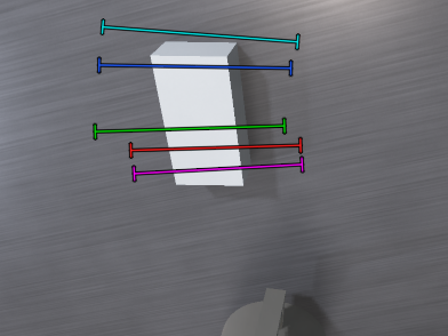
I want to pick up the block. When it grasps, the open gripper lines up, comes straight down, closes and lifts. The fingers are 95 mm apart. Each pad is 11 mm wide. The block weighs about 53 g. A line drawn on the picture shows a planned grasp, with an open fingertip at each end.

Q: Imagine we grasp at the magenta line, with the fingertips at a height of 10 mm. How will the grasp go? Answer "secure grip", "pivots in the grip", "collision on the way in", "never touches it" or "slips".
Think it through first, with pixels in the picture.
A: Open fingertips: [134, 173] and [302, 164]
Way in: clear.
The fingers overlap it by 13 mm from their tips.
Width at the pads: 36 mm
Once gripped, the pads press on it head-on.
Weight: about 53 g
Center of mass: [205, 115], 33 mm horizontally from the middle of where it's gripped
The pads can hold that.
Answer: secure grip
